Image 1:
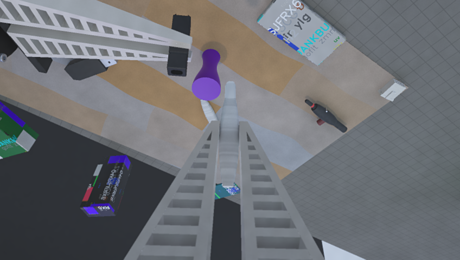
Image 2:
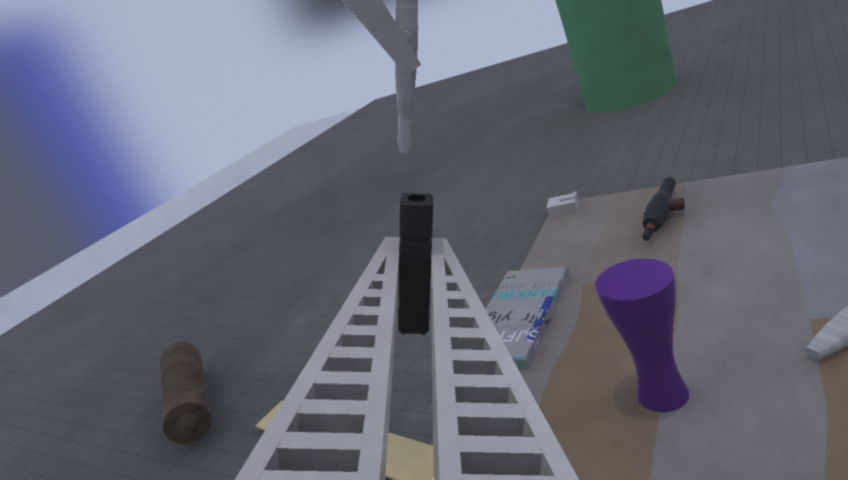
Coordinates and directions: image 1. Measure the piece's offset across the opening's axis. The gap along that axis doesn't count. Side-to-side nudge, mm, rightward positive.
-28.3 mm

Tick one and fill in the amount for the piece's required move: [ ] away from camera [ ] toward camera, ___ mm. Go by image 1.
Away from camera, 4.3 mm

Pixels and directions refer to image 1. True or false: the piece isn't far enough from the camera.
True

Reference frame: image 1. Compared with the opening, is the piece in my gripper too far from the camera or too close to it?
It's too close to the camera.
